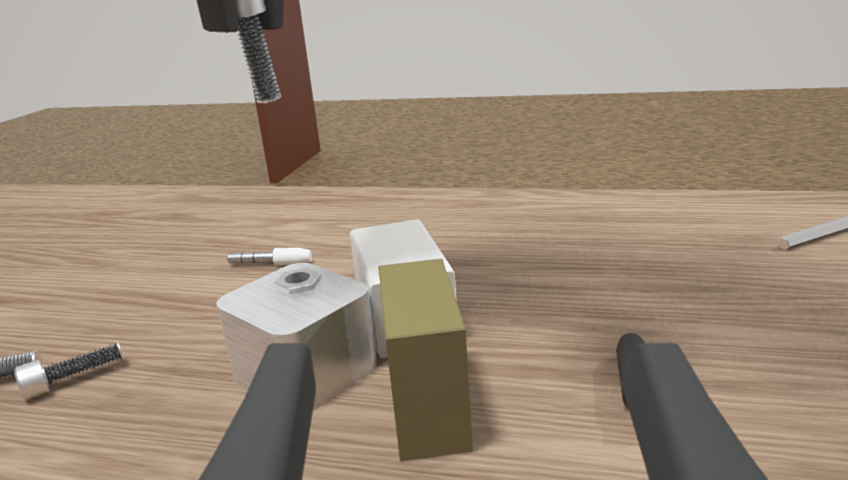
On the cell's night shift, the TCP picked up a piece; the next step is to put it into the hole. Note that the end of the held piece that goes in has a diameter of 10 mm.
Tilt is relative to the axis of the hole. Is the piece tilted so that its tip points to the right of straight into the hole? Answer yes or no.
yes

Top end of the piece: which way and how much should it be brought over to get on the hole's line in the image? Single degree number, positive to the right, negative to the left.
6°

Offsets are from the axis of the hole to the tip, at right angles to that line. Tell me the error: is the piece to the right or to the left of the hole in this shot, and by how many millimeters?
To the right, 0.9 millimeters

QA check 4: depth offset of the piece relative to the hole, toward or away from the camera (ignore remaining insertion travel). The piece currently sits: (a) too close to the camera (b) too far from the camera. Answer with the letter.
a

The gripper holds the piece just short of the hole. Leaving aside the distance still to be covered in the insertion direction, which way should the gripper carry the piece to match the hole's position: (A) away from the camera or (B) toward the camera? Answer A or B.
A

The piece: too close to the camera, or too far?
Too close
